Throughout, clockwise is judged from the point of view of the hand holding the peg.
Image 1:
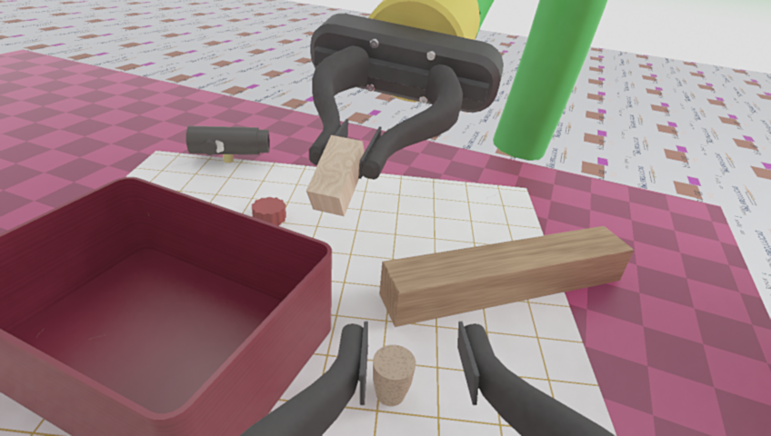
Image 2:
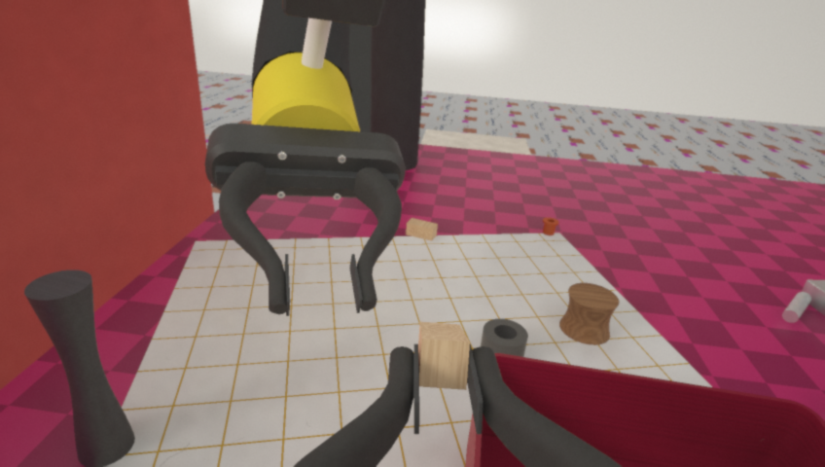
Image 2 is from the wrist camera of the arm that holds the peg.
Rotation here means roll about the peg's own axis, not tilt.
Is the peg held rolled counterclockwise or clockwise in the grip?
Clockwise
